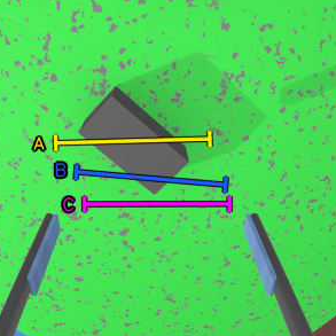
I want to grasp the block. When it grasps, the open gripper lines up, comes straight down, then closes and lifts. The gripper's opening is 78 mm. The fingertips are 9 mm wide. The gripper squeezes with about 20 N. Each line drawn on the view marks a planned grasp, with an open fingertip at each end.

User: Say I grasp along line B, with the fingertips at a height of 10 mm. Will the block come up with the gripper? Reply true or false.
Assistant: false
